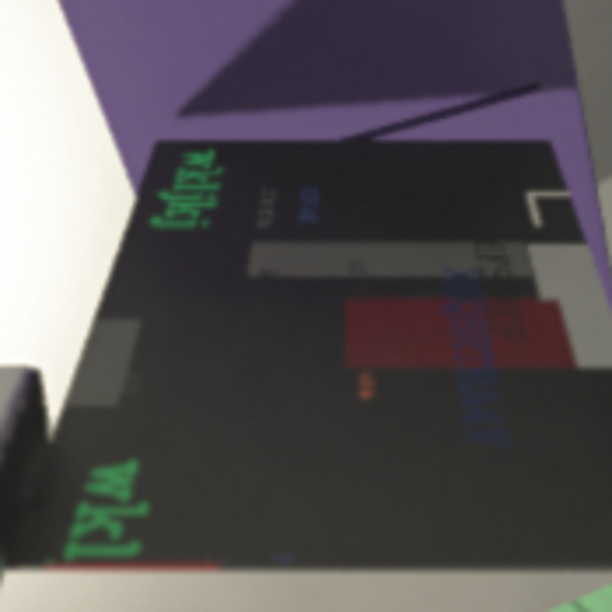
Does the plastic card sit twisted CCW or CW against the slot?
It sits twisted 15° CW.

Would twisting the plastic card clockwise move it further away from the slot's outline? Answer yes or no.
Yes

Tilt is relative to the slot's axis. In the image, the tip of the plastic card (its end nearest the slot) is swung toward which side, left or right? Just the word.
right

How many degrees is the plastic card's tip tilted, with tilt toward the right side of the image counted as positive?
5°

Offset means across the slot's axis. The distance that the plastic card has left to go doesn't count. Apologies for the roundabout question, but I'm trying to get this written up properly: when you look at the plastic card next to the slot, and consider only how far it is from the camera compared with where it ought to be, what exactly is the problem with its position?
It's too close to the camera
